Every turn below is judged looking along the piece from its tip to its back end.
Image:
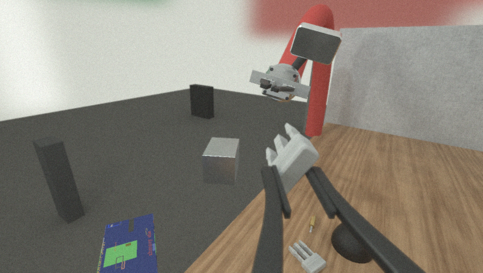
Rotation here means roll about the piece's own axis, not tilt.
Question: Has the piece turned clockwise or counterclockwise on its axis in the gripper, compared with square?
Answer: Counterclockwise
